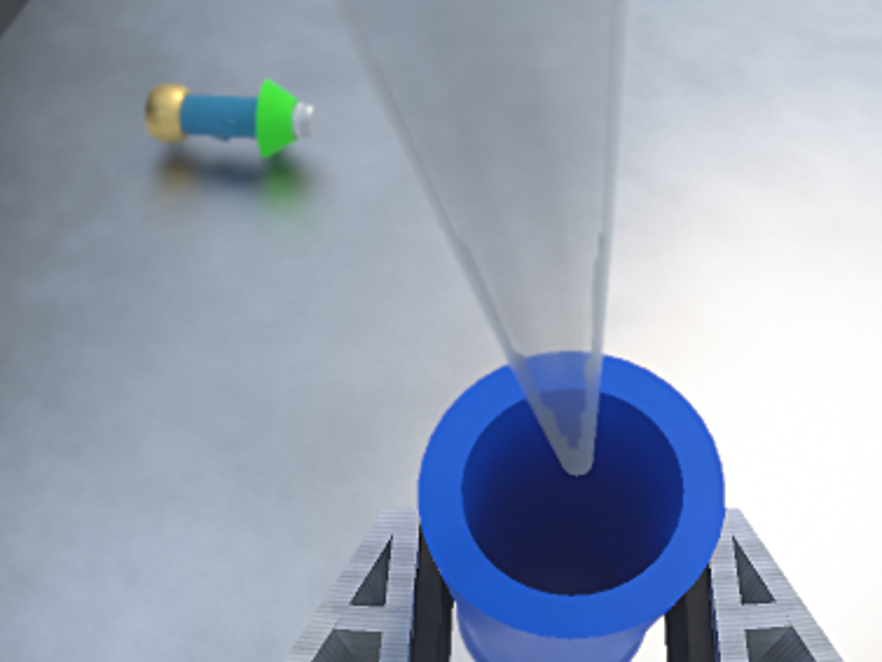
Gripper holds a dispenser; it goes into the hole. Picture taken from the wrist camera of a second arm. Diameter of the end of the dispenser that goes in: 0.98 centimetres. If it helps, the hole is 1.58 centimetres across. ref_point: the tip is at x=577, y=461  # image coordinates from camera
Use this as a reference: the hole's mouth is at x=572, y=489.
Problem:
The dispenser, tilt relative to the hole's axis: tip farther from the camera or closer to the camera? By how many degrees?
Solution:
0°
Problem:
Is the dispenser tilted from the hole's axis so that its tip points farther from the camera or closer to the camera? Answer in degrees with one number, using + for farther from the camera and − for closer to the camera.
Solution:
0
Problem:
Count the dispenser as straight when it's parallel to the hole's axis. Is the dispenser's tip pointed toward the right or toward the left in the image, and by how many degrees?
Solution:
Toward the right, 6°
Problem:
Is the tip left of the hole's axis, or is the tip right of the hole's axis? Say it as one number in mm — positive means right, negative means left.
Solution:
0.0
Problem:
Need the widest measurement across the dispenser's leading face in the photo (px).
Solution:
31 px
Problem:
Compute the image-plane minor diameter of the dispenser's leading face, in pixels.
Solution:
28 px
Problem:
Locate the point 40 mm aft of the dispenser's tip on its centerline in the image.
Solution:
x=495, y=43
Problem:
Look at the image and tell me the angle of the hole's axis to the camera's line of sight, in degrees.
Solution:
15°
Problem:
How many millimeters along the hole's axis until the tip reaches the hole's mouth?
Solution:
7.2 mm
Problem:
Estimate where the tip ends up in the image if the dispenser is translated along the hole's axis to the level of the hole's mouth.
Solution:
x=572, y=489
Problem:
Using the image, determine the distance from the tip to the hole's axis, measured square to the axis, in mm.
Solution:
0.0 mm
